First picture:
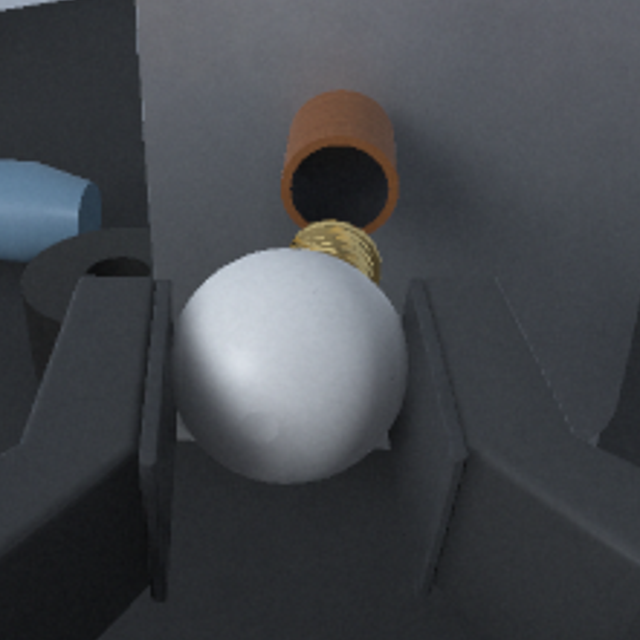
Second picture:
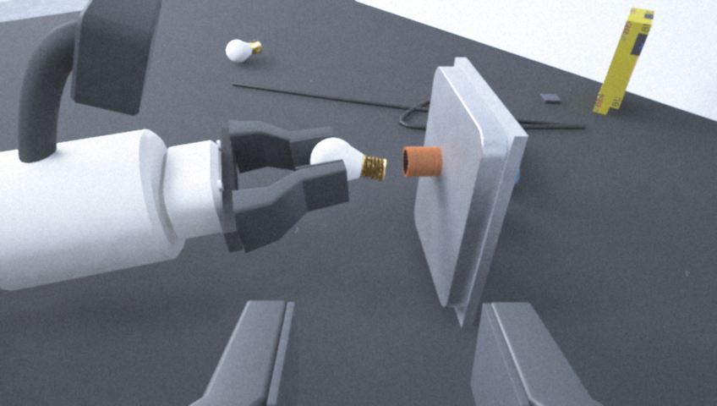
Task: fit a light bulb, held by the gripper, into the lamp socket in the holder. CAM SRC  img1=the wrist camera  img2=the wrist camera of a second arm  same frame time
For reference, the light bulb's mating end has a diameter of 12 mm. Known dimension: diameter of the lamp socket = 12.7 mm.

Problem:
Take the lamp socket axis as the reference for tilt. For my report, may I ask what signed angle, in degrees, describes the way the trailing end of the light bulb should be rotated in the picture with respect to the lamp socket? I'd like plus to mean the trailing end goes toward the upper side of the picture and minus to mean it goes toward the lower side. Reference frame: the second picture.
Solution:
-11°
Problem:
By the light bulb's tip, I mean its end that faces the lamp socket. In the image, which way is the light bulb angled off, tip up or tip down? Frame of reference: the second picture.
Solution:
Tip down
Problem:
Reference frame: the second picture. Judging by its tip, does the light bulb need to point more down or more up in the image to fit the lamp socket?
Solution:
up
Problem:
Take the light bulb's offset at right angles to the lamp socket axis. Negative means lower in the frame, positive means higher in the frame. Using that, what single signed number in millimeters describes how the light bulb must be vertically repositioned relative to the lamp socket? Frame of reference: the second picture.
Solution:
+4 mm
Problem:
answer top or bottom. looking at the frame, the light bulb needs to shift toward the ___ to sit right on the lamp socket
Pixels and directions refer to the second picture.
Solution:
top
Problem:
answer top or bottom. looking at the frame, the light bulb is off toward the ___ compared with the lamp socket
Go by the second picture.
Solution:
bottom
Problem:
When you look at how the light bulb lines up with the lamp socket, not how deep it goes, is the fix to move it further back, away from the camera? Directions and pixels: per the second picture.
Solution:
No
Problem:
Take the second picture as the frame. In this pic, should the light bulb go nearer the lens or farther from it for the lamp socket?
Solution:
Nearer
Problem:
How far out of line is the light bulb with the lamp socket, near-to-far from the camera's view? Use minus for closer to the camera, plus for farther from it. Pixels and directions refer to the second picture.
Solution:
+3 mm
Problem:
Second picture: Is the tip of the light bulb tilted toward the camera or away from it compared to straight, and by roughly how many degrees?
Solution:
Toward the camera, 3°
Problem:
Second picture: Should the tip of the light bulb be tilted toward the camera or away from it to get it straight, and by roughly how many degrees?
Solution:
Away from the camera, 3°
